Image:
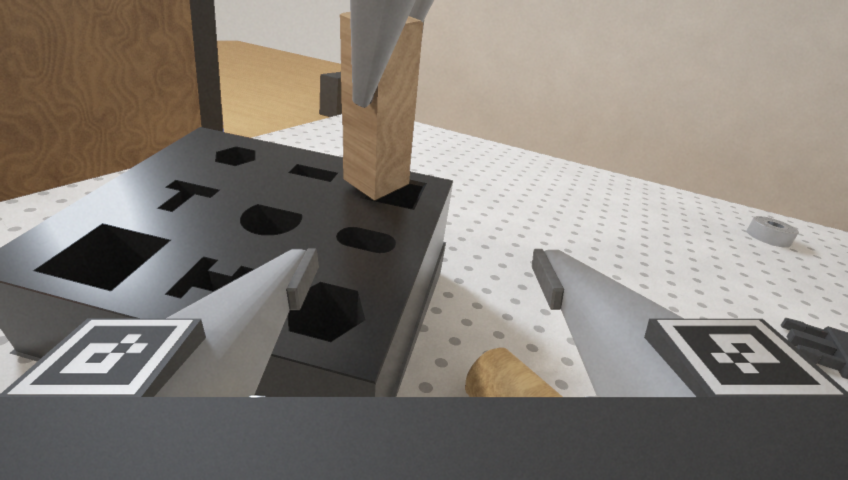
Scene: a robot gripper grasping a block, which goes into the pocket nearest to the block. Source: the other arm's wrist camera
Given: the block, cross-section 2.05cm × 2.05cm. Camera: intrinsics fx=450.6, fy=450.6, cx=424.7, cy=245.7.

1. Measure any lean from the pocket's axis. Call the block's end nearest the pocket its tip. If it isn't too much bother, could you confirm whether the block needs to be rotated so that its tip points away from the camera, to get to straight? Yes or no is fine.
No
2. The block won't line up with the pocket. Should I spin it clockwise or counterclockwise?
Spin it 30° counterclockwise.
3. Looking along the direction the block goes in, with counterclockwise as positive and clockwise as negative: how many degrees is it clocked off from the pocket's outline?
-30°
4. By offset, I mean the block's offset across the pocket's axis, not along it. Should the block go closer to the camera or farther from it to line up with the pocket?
Closer
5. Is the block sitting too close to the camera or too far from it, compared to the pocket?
Too far
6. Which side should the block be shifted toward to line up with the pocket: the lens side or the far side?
the lens side
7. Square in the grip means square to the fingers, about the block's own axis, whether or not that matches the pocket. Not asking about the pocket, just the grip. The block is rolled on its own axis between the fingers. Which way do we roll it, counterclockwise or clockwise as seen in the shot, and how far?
Counterclockwise, 30°
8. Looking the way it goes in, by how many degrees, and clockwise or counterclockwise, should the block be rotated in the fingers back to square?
It should be rotated 30° counterclockwise back to square.
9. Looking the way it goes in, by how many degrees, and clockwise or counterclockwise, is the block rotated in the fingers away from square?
It's rotated 30° clockwise away from square.
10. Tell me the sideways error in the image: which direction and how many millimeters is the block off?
Left, 8.3 mm
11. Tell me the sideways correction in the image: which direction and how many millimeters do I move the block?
Right, 8.3 mm
